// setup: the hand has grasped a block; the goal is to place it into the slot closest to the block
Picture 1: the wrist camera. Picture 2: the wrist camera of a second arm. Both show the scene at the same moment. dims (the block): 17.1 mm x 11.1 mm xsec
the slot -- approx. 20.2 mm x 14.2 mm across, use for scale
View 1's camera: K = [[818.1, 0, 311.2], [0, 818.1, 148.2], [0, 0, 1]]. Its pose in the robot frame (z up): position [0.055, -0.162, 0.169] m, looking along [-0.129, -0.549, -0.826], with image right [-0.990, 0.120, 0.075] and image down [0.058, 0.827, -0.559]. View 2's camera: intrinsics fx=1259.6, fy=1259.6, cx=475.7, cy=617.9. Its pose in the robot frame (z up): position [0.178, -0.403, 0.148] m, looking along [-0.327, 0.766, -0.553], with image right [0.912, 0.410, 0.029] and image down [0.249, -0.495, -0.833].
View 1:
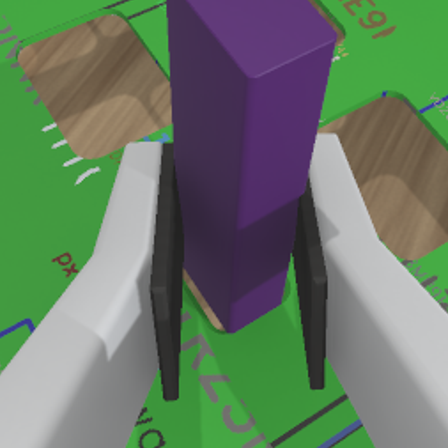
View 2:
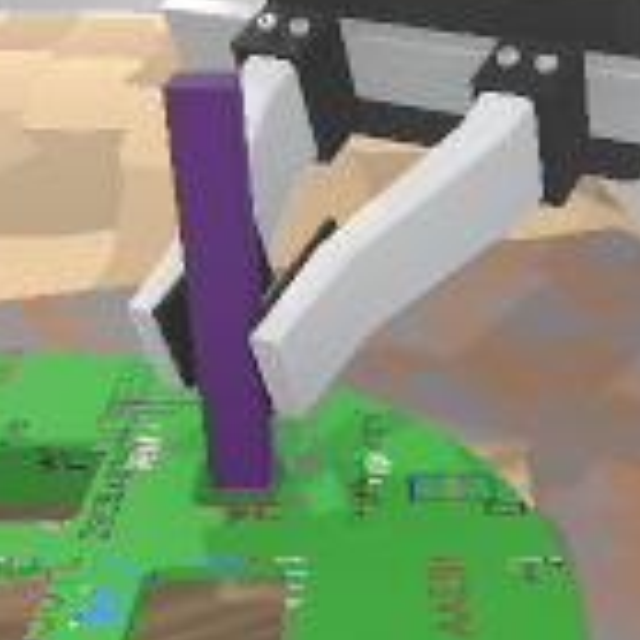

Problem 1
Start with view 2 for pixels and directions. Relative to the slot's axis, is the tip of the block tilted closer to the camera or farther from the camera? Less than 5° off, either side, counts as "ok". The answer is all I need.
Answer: ok
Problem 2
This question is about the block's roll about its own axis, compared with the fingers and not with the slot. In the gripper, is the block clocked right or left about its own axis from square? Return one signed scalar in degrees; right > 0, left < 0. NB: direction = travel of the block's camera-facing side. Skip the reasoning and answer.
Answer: 30
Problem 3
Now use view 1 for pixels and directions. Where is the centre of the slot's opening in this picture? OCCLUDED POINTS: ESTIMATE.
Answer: [225, 266]
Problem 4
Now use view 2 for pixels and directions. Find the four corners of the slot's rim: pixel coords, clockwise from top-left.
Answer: [207, 455], [280, 455], [271, 504], [193, 504]
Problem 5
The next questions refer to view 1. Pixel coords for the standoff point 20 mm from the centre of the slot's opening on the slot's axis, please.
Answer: [223, 210]
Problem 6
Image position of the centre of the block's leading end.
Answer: [229, 280]
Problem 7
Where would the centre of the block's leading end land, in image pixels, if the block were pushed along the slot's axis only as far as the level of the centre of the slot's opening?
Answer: [229, 281]
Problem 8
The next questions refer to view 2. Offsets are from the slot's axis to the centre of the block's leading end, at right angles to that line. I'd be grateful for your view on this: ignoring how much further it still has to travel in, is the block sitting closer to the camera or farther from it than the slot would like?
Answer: farther
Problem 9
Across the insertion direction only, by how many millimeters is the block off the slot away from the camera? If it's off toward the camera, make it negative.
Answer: +2.8 mm
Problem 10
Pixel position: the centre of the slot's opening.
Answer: [238, 478]
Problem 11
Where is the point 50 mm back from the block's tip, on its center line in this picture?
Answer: [215, 201]
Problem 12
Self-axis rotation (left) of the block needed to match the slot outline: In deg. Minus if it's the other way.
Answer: 1
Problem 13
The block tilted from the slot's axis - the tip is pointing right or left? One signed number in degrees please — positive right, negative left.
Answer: 1
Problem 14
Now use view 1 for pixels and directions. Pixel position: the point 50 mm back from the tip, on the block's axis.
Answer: [242, 111]
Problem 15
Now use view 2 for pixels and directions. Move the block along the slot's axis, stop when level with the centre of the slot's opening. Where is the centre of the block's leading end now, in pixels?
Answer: [243, 471]
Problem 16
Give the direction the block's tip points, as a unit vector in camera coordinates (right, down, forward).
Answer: [0.00, 0.85, 0.53]
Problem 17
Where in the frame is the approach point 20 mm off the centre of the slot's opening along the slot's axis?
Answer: [229, 379]
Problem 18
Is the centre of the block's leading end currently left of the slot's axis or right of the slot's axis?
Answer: right
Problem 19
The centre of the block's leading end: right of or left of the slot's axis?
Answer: right
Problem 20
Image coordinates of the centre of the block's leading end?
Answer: [243, 469]
